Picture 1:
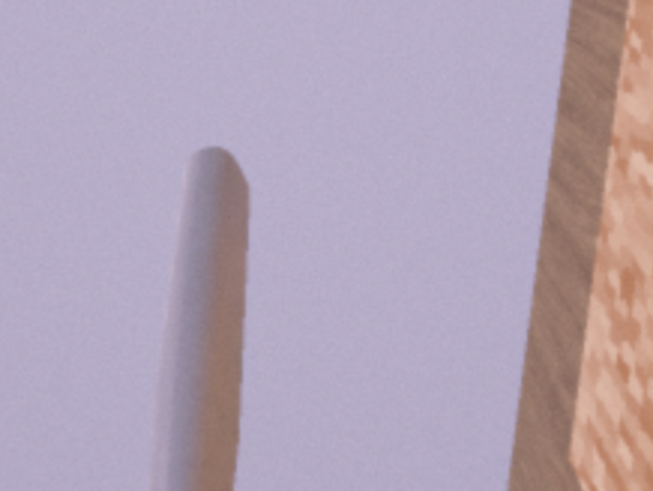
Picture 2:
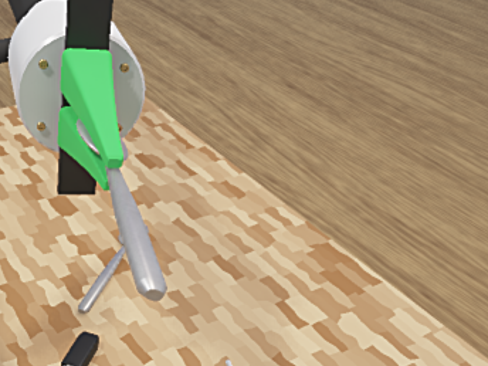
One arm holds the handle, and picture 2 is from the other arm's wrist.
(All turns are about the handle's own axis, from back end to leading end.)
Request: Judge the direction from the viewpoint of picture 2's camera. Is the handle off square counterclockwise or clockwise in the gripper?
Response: clockwise

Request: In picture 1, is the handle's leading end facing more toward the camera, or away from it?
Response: away
